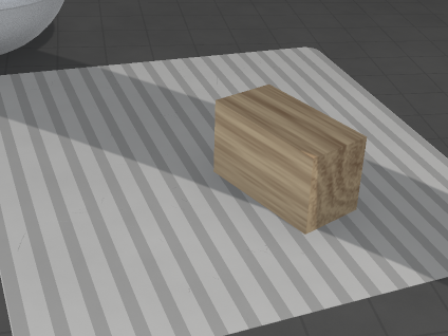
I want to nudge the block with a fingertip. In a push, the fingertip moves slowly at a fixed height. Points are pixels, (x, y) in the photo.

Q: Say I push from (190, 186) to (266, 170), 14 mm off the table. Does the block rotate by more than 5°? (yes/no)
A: yes
